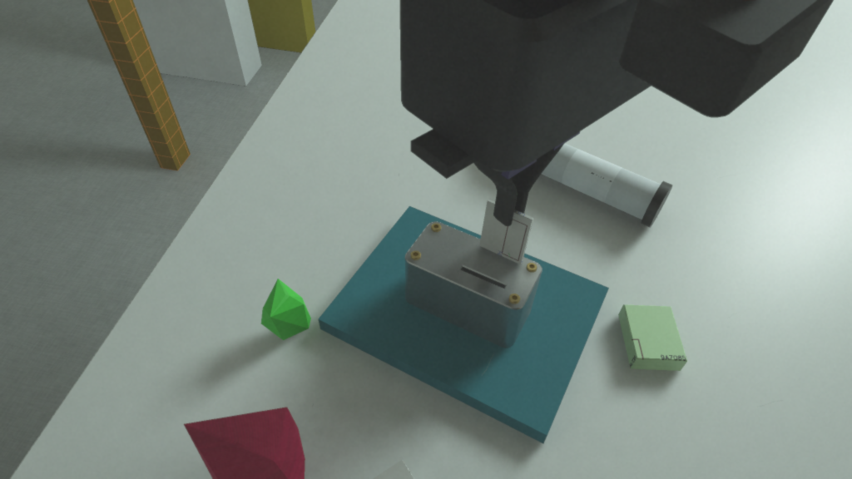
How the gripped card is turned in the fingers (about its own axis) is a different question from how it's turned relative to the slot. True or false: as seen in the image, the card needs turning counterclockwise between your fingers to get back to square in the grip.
False
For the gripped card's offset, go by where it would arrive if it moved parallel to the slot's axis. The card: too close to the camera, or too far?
Too far
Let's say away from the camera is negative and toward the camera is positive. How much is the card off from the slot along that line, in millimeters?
-16.1 mm
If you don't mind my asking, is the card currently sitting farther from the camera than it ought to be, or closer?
farther
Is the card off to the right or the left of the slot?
It's off to the right.
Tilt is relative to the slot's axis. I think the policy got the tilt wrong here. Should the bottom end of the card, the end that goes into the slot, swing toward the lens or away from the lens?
away
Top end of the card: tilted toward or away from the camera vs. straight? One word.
away
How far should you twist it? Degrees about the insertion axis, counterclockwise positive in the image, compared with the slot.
+3
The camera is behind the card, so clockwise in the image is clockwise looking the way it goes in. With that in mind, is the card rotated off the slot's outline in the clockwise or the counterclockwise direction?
It's rotated off in the clockwise direction.
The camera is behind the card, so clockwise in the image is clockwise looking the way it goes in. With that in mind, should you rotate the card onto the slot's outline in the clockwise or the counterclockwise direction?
Rotate it in the counterclockwise direction.
